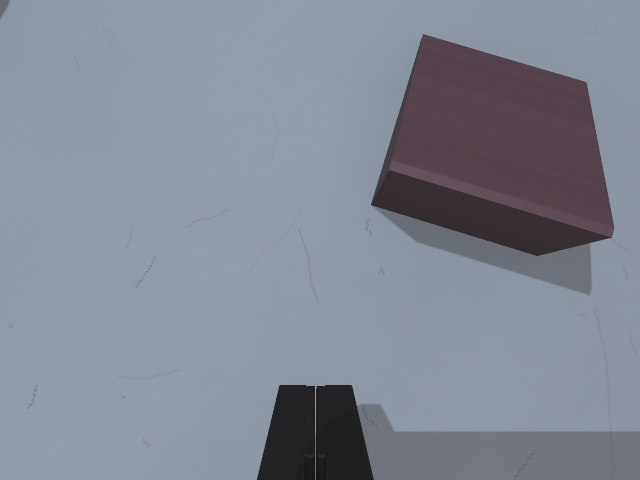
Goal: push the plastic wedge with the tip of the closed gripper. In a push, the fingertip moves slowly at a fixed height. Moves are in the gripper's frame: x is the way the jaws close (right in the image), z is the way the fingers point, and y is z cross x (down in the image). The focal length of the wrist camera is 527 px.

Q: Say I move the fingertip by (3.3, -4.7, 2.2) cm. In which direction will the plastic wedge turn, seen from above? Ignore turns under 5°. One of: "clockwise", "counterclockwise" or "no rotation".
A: no rotation

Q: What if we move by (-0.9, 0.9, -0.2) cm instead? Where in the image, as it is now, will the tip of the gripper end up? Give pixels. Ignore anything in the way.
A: (269, 476)
